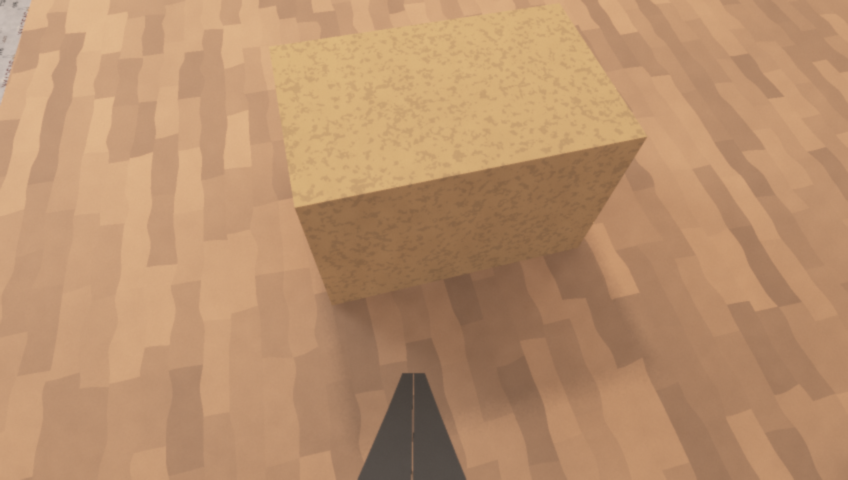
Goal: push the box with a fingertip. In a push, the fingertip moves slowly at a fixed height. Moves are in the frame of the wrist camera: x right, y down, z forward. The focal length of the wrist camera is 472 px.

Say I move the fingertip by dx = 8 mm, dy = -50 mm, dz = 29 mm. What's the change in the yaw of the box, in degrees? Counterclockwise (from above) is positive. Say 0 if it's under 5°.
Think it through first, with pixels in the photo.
The push goes from (413, 386) to (441, 198).
In the photo, it goes mostly up.
The center of mass is at (442, 159).
The push's line passes through the center of mass.
Pushing up, through the center of mass, slides it with almost no turn.
Answer: 0

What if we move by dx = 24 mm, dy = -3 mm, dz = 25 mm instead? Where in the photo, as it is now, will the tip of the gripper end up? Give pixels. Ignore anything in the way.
(495, 350)

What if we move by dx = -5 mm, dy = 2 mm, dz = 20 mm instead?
(399, 373)

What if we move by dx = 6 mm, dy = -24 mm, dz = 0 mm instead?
(438, 290)

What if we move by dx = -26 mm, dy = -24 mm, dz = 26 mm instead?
(332, 283)
